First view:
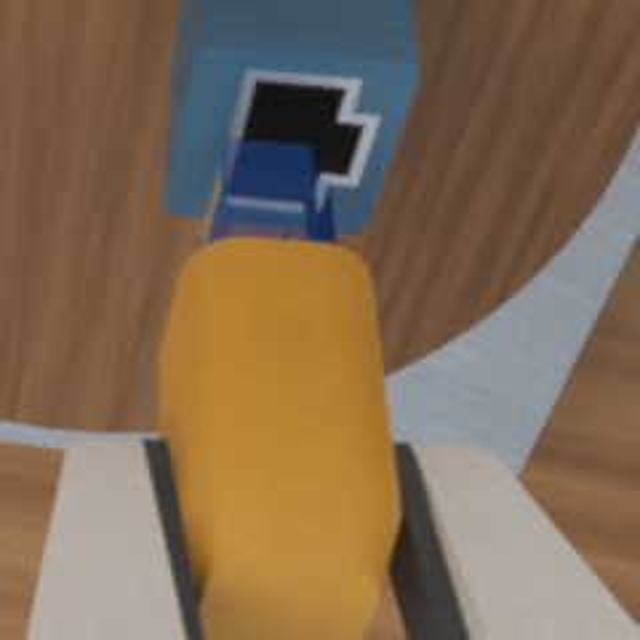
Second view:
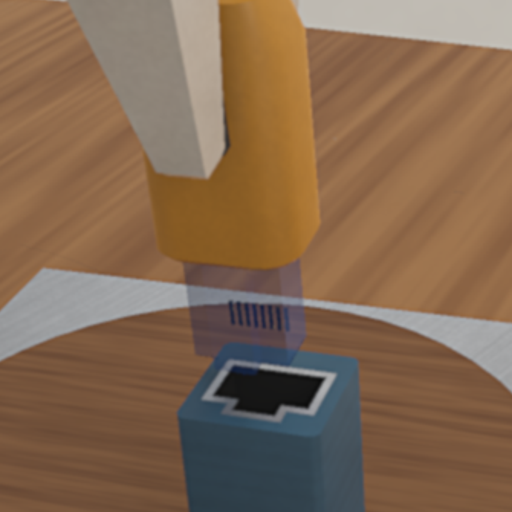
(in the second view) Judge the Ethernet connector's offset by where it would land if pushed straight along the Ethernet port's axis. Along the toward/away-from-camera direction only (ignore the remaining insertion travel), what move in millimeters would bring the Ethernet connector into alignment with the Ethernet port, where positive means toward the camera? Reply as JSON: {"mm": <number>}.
{"mm": 3}
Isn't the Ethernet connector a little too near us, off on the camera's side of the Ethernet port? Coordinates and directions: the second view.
No
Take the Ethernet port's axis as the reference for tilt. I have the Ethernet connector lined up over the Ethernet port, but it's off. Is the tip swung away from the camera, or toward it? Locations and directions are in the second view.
Away from the camera.
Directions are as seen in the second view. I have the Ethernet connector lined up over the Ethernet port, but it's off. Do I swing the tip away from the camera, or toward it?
Toward the camera.
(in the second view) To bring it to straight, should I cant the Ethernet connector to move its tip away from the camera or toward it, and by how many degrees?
Tip toward the camera, 3°
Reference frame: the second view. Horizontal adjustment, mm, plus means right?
2 mm
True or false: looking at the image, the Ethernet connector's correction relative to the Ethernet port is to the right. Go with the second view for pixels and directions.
True
